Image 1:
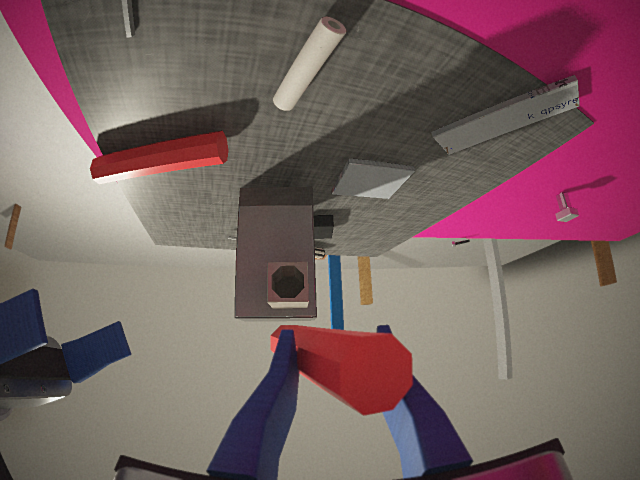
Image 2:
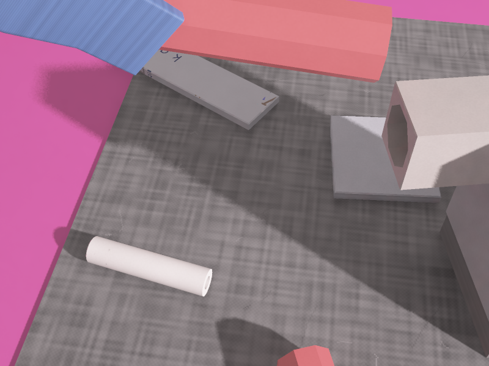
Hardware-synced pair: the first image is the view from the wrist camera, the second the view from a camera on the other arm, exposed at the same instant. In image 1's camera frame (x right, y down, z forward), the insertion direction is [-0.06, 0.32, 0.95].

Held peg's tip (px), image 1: [288, 342]
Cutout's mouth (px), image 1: [287, 281]
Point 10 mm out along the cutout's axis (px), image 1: [287, 278]
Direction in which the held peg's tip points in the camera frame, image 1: [-0.30, 0.24, 0.92]
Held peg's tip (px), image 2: [382, 46]
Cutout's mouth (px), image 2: [397, 136]
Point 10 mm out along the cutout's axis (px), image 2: [368, 138]
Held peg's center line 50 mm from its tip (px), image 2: [213, 20]
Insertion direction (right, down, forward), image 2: [1.00, -0.07, 0.06]
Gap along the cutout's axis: 12 mm
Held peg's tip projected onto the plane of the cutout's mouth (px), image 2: [423, 43]
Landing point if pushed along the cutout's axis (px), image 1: [288, 342]

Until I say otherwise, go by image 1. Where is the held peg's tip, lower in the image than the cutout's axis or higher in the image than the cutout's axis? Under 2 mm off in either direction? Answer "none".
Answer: Lower

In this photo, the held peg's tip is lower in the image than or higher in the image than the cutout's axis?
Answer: Lower

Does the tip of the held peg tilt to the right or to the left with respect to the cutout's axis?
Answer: Left

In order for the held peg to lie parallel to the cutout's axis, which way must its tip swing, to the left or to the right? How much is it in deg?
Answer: Right, 14°

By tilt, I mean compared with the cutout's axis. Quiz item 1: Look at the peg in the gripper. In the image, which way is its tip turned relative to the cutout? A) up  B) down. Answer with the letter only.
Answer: A
